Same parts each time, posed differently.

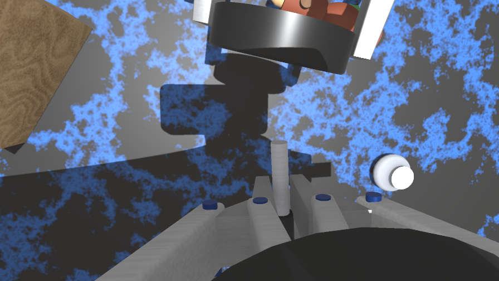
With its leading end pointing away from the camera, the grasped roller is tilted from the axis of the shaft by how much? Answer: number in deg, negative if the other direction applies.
+1.5
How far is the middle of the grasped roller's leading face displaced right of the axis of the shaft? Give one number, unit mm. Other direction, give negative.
-0.1
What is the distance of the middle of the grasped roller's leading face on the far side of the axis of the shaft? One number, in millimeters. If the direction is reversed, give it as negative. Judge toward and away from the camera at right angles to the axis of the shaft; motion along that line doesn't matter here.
-2.5
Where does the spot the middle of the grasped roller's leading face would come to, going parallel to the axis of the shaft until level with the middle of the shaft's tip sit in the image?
(279, 143)

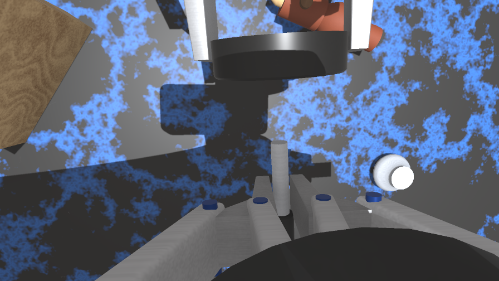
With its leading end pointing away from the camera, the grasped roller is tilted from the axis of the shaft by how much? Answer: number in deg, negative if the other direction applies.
+2.3
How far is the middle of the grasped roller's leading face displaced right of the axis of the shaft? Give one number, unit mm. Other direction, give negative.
+0.9
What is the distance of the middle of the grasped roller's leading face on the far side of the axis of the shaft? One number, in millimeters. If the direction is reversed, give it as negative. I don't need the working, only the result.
+1.3
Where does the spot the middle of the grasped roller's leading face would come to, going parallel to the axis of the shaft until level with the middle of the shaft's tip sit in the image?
(281, 141)

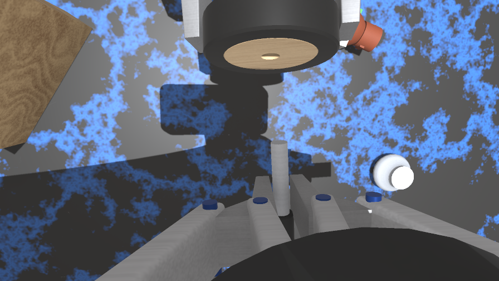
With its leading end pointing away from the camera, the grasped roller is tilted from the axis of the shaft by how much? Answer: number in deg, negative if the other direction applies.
-16.9
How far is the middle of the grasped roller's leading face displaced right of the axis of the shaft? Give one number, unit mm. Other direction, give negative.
-1.9
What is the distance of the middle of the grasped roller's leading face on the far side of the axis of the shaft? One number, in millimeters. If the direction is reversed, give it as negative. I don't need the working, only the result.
-0.3
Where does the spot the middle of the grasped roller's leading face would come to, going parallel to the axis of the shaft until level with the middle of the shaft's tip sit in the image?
(274, 142)

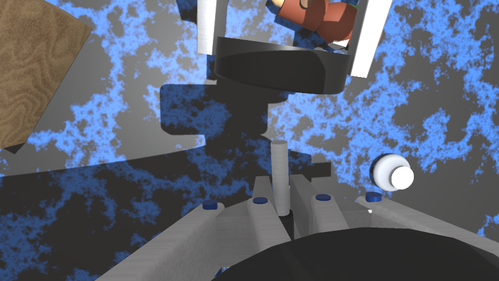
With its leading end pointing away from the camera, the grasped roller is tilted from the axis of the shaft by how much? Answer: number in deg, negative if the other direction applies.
+2.8
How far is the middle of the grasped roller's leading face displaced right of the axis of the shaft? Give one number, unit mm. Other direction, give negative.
+0.3
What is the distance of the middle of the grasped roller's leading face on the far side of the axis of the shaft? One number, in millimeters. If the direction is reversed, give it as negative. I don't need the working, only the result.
+2.0
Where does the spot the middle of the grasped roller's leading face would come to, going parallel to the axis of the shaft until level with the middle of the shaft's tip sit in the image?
(279, 140)

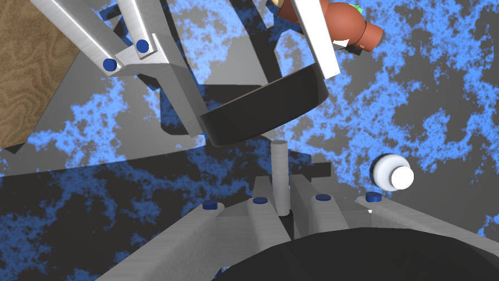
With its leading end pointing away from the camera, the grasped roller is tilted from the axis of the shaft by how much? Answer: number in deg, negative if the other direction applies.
-2.6
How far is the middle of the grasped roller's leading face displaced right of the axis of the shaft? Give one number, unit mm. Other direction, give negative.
-3.1
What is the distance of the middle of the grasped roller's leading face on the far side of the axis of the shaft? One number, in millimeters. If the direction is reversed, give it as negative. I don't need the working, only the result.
+1.5
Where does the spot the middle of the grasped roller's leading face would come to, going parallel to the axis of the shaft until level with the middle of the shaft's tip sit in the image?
(271, 141)

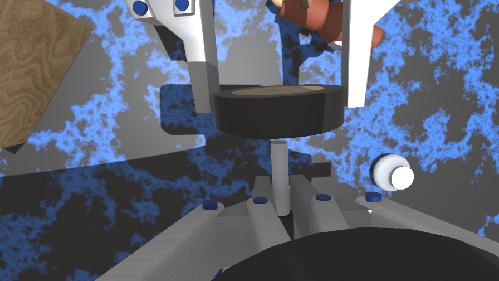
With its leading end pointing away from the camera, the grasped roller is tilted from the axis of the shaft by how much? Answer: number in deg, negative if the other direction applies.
0.0
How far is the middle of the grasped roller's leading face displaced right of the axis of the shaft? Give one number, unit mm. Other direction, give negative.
0.0
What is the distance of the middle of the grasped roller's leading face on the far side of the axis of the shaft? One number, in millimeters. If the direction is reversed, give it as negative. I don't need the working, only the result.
0.0
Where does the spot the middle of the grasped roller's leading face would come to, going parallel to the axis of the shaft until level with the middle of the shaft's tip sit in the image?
(279, 142)

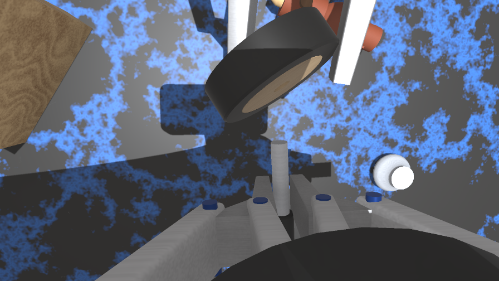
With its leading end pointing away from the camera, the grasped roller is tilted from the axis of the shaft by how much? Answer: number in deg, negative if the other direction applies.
-16.0
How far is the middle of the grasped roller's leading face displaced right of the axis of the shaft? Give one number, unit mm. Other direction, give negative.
+1.7
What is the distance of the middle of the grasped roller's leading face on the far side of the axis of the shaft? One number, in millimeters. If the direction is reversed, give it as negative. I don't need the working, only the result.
-4.1
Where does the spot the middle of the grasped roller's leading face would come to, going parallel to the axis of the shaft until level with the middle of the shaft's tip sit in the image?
(283, 144)
